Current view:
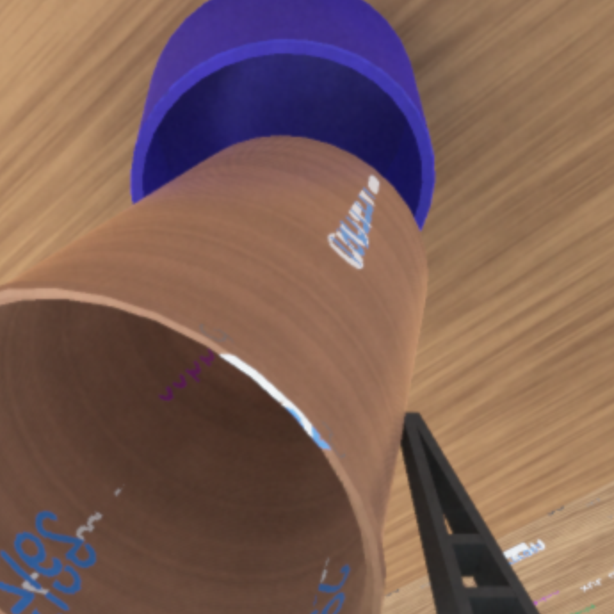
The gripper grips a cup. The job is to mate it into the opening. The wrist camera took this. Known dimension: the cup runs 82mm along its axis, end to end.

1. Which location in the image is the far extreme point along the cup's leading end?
(289, 378)

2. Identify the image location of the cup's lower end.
(291, 266)

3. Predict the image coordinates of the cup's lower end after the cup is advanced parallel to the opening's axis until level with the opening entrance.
(291, 235)

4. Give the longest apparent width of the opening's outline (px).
280

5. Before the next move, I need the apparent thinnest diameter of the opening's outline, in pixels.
250

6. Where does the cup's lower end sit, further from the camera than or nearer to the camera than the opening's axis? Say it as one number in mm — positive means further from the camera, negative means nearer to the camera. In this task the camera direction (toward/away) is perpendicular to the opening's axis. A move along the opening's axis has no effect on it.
10

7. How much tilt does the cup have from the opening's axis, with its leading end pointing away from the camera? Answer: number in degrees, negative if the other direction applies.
4.5

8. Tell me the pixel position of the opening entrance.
(280, 190)

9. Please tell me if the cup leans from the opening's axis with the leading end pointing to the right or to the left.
Right

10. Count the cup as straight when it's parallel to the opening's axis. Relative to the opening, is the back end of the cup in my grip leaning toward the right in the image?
No

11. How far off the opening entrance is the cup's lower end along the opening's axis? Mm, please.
12 mm

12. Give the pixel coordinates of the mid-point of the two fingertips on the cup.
(159, 420)

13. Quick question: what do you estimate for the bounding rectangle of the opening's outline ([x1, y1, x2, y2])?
[142, 53, 421, 305]

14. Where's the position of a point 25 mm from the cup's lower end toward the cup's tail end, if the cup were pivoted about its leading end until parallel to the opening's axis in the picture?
(293, 341)

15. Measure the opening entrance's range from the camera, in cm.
21.1 cm

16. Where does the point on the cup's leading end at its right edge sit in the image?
(427, 283)

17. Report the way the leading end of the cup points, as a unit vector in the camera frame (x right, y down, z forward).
[0.41, -0.56, 0.72]
